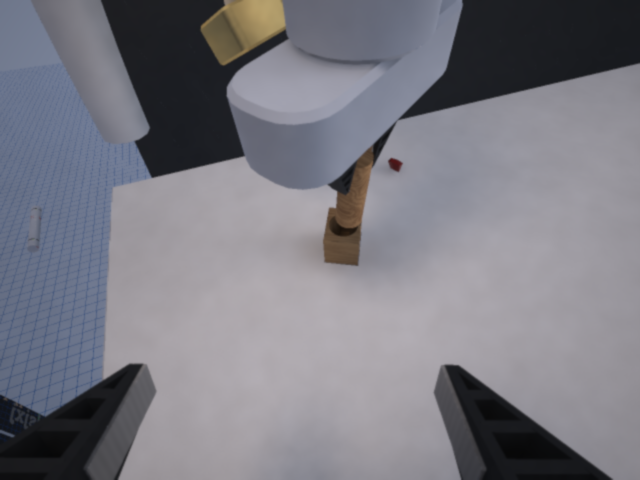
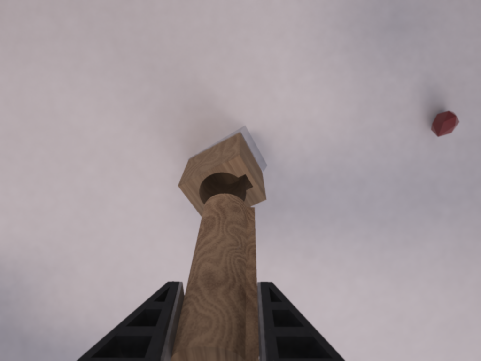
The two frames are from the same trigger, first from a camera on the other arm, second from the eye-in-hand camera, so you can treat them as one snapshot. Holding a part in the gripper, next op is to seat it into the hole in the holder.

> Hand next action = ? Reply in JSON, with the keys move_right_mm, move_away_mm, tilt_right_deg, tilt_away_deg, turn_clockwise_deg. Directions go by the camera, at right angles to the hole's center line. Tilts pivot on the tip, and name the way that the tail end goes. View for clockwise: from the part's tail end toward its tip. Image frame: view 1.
{"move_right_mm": -4.0, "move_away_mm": 0.4, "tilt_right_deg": -3, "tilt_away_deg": 4, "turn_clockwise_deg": -29}
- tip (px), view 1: (348, 217)
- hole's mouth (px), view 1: (343, 224)
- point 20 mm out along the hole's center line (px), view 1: (343, 208)
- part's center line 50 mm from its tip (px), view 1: (354, 172)
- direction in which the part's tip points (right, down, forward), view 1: [0.00, 0.52, 0.85]
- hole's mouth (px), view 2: (222, 193)
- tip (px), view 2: (225, 211)
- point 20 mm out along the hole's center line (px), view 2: (220, 217)
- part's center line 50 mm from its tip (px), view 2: (214, 311)
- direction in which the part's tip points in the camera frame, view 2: [0.02, -0.56, 0.83]
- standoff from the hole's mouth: 10.4 mm
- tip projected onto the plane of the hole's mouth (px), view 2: (226, 199)
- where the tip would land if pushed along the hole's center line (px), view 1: (348, 225)
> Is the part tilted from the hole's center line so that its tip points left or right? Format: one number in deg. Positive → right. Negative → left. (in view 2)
1
